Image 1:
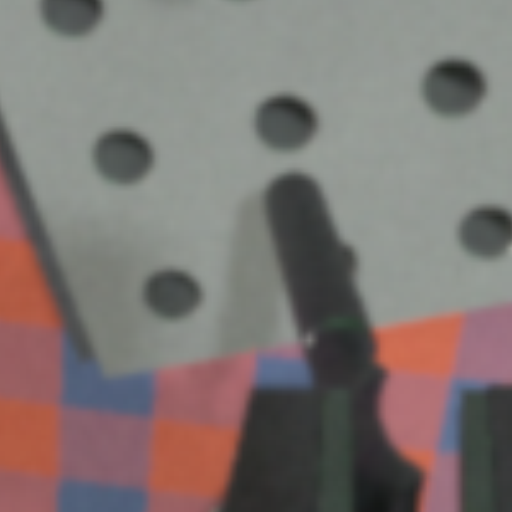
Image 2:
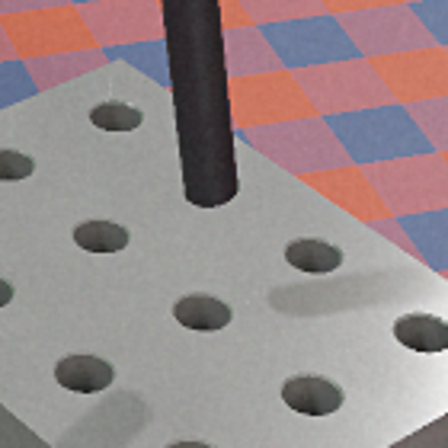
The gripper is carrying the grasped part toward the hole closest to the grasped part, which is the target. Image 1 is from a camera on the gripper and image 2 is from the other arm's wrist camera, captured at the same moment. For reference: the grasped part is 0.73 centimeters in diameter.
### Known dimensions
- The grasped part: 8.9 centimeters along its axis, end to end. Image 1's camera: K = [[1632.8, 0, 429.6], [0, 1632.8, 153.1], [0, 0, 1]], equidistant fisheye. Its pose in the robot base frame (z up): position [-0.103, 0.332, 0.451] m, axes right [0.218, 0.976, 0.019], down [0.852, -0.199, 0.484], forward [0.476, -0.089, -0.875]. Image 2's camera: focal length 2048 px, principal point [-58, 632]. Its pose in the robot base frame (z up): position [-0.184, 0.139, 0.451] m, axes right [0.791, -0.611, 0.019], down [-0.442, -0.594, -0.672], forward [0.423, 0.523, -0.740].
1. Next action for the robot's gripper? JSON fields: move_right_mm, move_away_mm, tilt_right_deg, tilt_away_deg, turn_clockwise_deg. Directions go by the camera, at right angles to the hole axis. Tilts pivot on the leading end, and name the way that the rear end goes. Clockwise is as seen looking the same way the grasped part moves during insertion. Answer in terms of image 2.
{"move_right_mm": 0.9, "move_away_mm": -1.7, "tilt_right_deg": 13, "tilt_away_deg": -4, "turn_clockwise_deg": 0}
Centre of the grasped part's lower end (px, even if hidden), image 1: [292, 198]
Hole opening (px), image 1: [285, 124]
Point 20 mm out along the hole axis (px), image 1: [275, 204]
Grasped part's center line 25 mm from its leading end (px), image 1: [320, 287]
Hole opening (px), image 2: [202, 311]
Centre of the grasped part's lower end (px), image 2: [212, 196]
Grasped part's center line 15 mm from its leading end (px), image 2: [200, 96]
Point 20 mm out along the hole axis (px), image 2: [219, 194]
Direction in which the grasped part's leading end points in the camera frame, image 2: [0.18, 0.73, 0.66]
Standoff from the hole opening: 18.4 mm
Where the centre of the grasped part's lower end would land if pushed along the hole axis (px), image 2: [197, 303]
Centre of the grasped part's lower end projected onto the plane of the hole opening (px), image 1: [300, 125]
